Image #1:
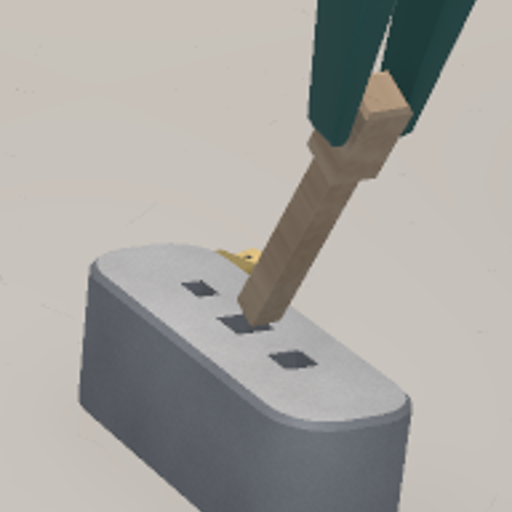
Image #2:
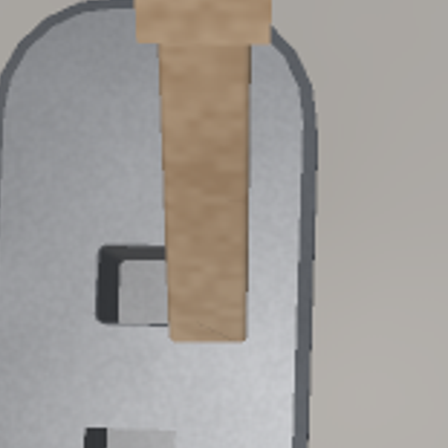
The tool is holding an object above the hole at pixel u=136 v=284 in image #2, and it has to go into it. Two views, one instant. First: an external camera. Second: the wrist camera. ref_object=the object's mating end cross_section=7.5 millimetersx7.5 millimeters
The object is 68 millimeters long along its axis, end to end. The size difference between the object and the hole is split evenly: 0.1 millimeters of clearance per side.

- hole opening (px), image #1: (293, 359)
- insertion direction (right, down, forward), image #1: [-0.07, 0.89, 0.44]

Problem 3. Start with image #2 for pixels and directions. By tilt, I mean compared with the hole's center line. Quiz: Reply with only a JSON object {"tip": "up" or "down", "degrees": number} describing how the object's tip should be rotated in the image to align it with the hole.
{"tip": "up", "degrees": 30}

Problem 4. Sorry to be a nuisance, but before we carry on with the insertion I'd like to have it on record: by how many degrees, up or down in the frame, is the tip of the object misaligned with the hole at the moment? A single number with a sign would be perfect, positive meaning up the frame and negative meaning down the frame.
-30°
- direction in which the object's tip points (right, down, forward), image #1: [-0.28, 0.56, 0.78]
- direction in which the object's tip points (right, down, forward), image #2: [-0.03, 0.60, 0.80]

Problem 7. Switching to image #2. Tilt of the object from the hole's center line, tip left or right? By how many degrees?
left, 2°
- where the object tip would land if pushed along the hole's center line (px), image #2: (213, 315)
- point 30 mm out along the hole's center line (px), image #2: (109, 268)
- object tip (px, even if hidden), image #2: (208, 311)

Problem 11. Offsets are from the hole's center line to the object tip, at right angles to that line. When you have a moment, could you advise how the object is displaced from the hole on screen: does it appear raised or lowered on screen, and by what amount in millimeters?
Lowered, 3.1 mm

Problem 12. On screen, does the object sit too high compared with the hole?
No
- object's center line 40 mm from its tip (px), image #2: (205, 53)

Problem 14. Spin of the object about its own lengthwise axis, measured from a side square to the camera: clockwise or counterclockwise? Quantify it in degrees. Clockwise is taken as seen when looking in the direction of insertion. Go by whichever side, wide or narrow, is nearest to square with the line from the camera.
clockwise, 2°
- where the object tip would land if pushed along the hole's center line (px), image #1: (252, 359)
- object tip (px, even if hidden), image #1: (258, 310)
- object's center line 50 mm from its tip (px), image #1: (345, 153)
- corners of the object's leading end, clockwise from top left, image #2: (175, 282), (242, 283), (242, 341), (173, 340)

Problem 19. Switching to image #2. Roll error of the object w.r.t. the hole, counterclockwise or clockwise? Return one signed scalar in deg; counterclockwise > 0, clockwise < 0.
2

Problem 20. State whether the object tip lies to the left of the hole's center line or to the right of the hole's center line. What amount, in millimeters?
right, 7.9 mm
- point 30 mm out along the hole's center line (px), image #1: (309, 223)
